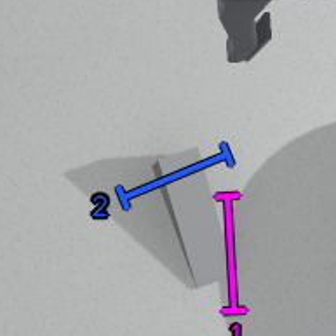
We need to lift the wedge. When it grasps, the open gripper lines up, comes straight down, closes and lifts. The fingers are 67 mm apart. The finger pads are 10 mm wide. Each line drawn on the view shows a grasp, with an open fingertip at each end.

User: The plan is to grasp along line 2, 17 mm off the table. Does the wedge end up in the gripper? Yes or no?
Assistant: Yes
